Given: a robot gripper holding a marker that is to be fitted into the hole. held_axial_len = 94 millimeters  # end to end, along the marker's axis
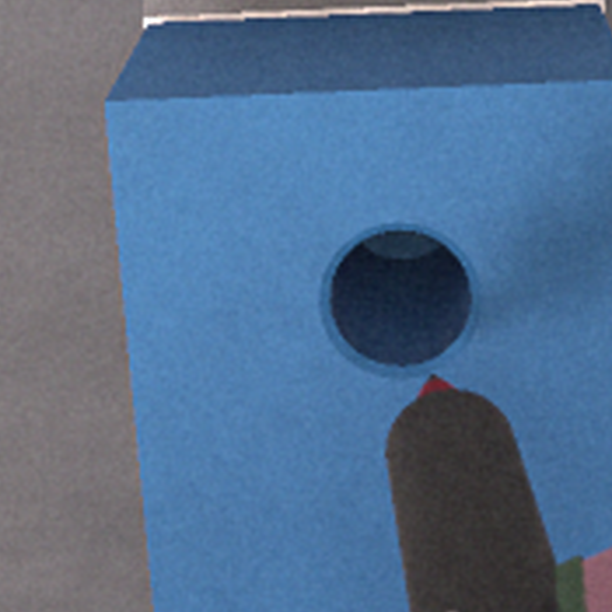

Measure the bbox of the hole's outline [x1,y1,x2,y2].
[329, 232, 471, 369]

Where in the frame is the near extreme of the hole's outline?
(399,232)

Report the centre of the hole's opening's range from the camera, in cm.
24.9 cm

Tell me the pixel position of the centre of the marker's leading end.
(433,380)

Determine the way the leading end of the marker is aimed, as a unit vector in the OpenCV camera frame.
[-0.06, -0.36, 0.93]

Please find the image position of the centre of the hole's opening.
(400,302)

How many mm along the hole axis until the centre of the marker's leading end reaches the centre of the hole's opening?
10.2 mm

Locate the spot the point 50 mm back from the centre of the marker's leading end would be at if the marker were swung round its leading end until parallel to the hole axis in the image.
(439,571)

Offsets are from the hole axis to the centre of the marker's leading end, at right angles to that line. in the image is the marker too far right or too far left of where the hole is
too far right

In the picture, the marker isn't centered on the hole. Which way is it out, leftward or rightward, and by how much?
Rightward, 3.5 mm

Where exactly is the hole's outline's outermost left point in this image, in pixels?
(329,302)

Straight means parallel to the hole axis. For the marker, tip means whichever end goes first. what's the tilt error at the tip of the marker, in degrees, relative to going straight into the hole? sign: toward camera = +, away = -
-2°

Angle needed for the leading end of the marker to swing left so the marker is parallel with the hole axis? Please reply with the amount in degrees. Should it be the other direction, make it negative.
-3

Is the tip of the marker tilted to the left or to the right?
The tip is tilted to the left.

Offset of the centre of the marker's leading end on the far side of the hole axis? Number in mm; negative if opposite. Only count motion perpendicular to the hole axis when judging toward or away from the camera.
5.5

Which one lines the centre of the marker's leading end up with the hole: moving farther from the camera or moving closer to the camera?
closer

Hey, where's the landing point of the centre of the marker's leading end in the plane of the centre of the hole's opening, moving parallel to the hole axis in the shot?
(432,349)
